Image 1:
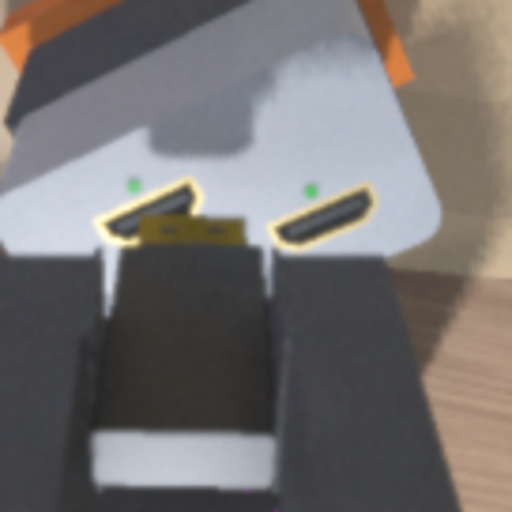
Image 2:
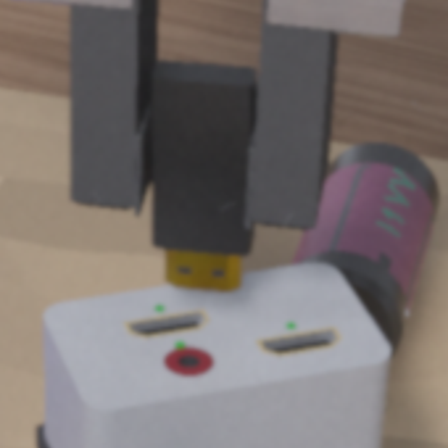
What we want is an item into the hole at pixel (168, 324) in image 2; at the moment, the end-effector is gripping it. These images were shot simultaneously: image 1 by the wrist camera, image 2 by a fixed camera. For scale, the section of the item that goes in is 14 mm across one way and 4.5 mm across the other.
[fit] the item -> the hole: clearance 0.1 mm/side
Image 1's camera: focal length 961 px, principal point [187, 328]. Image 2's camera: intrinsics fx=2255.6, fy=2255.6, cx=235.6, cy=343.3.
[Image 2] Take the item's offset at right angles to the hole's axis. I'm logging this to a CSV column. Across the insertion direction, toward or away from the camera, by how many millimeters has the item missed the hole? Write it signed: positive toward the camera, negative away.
-1.7
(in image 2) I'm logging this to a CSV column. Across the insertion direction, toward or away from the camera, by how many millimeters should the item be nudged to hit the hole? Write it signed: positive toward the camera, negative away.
1.7
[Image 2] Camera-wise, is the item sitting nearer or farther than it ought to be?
farther
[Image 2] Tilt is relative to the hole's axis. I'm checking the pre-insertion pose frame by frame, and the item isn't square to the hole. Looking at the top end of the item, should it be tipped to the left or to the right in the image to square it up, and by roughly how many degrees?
To the right, about 2°
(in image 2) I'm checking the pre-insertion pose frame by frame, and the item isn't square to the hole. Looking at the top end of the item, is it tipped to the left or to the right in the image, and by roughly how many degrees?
To the left, about 2°
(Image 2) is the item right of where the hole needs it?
yes
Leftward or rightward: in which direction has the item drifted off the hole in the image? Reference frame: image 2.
Rightward
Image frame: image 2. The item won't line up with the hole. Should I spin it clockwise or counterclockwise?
Spin it 27° counterclockwise.
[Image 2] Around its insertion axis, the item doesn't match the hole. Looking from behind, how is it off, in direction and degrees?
Clockwise by 27°
